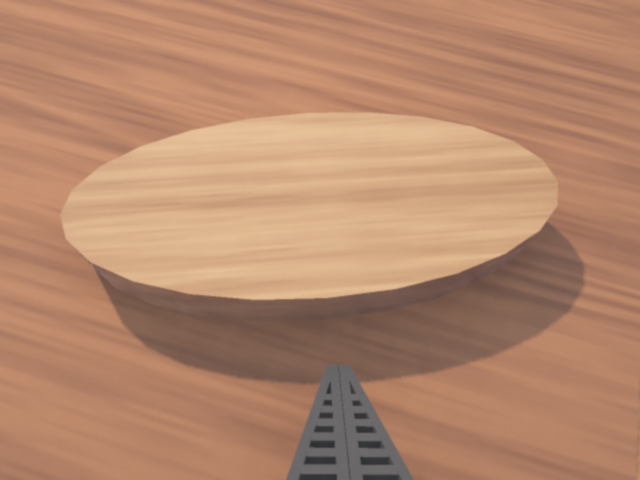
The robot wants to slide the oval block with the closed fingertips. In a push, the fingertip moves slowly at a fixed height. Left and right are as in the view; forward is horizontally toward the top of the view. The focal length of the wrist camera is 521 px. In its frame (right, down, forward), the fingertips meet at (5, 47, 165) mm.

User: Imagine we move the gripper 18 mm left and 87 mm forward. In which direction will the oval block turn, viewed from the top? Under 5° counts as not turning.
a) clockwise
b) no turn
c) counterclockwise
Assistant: a
